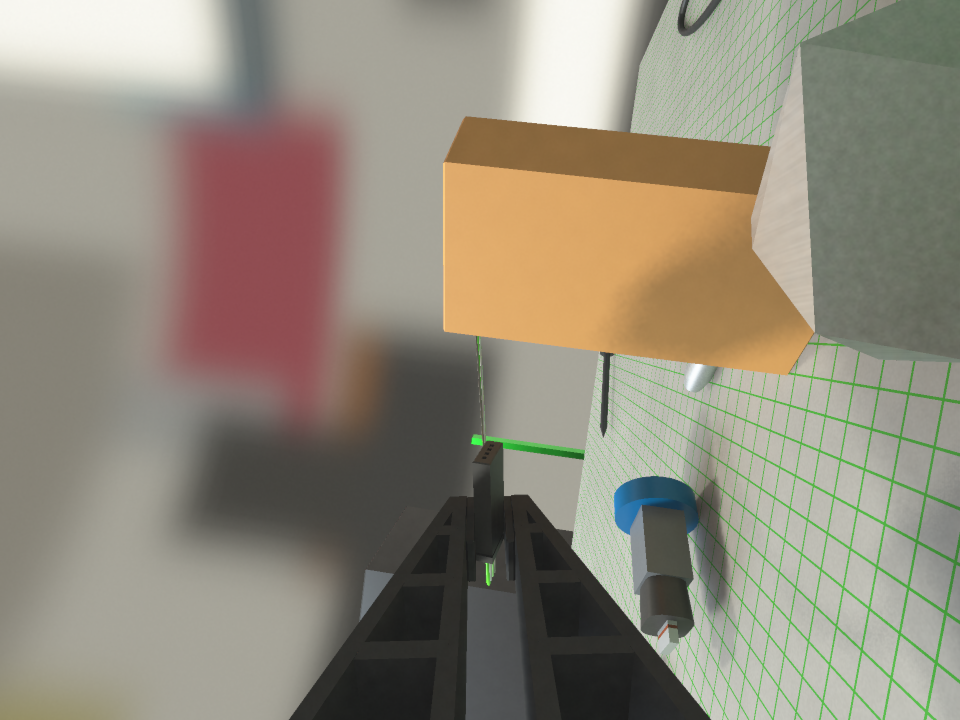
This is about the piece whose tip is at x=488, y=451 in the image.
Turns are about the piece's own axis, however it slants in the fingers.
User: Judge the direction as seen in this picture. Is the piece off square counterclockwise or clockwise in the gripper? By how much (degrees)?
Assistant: 19° clockwise

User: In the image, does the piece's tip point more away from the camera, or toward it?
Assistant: Toward

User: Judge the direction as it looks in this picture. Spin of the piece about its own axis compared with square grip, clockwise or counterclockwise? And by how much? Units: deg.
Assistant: 19° clockwise

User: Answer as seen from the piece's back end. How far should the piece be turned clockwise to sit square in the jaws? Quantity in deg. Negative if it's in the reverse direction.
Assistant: 19
